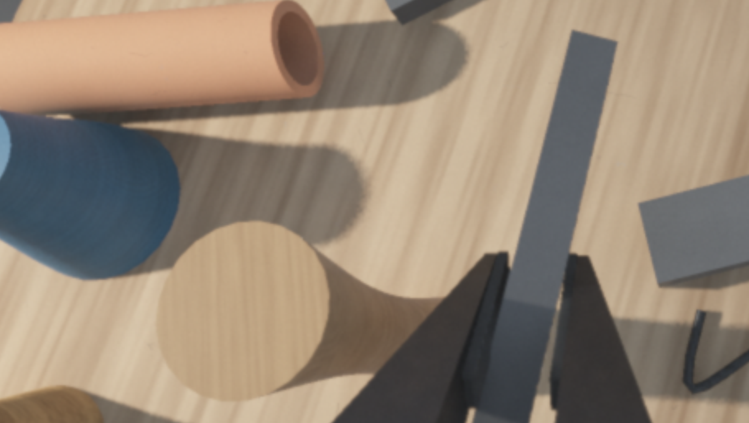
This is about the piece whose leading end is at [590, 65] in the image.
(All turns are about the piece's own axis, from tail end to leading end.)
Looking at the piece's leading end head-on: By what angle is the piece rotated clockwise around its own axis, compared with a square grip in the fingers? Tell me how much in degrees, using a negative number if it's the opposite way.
-6
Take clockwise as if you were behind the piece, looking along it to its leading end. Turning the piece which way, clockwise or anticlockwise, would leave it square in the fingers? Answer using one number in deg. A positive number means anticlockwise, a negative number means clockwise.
6
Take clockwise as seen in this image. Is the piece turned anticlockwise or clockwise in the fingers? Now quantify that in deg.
clockwise, 6°
